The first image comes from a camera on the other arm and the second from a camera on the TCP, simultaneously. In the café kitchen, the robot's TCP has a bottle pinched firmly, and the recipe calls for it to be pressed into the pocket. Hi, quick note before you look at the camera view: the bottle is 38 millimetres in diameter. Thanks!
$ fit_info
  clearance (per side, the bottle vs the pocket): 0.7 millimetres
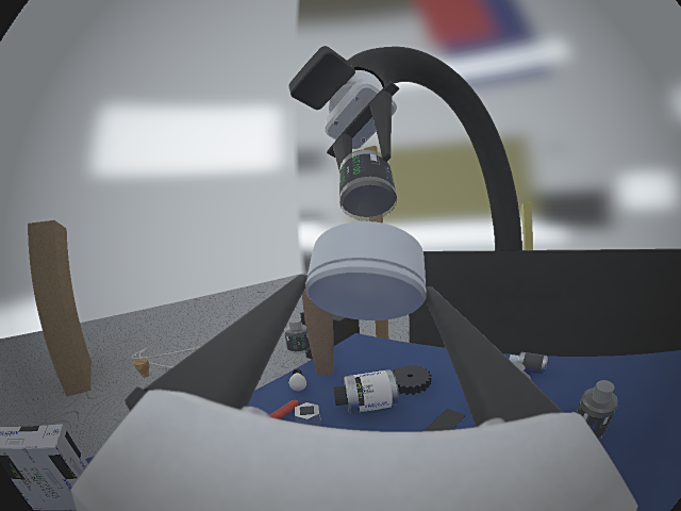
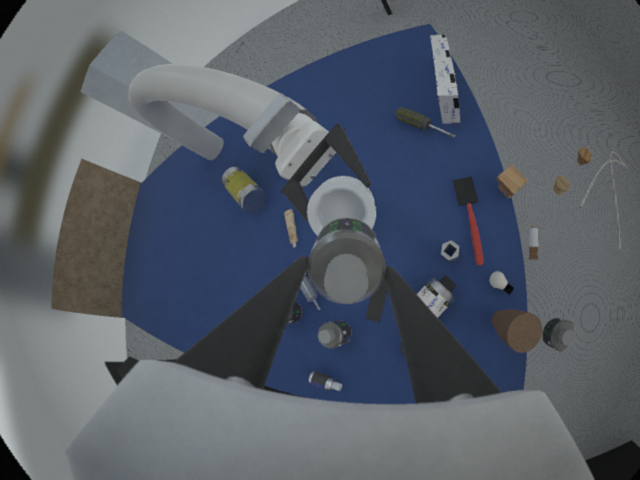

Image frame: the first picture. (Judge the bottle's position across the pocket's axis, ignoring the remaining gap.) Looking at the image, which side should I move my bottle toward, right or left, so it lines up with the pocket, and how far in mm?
Right, 1.8 mm
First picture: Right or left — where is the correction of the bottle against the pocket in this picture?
Right
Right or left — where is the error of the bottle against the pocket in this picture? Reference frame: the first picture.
Left
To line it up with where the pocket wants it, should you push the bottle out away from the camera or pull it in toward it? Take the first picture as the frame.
Pull in
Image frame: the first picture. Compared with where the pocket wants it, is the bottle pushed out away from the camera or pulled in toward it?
Pushed out
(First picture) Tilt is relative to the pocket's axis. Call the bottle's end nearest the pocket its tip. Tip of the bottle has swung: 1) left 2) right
2
